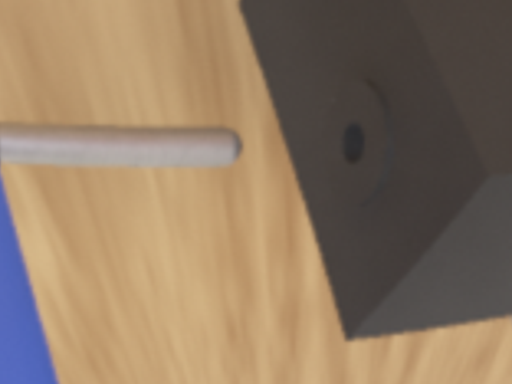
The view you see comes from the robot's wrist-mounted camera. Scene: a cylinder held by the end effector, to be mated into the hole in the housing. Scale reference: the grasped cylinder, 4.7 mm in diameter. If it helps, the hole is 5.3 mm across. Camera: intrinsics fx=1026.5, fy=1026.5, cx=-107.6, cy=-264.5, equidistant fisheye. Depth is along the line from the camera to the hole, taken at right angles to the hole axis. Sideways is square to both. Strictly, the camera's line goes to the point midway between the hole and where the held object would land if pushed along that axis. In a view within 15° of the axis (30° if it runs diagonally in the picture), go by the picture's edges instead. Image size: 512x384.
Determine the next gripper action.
It's lined up and straight, so slide it straight in.
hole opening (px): (353, 143)
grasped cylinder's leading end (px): (240, 146)
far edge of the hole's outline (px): (342, 143)
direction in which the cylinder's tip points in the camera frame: [0.99, 0.11, 0.06]
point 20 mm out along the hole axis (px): (204, 146)
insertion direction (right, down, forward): [0.99, 0.11, 0.06]
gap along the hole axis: 15.5 mm
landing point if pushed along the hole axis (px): (353, 143)
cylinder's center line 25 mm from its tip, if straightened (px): (31, 143)
